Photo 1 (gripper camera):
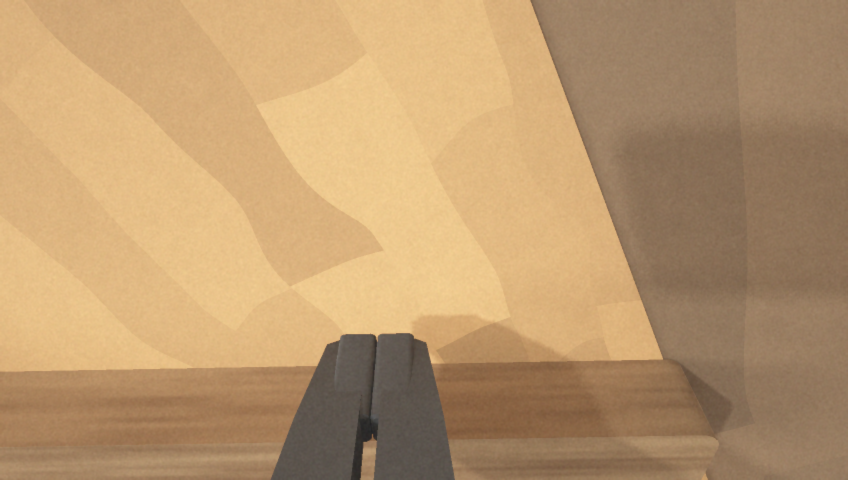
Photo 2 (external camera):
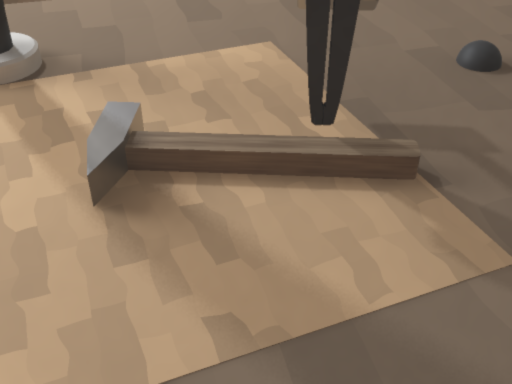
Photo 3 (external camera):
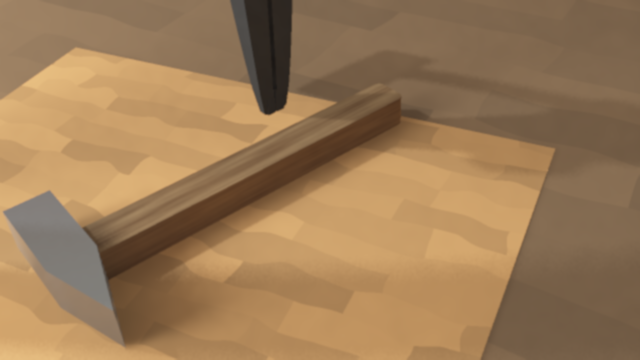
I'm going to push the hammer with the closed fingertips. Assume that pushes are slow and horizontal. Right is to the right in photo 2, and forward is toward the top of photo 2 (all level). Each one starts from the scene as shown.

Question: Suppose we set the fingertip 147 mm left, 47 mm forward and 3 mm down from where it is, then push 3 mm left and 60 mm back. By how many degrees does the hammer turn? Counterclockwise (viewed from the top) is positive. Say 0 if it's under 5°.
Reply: 0

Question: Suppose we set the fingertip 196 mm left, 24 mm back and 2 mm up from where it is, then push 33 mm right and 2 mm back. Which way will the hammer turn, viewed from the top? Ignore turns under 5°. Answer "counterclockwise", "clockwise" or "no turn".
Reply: no turn
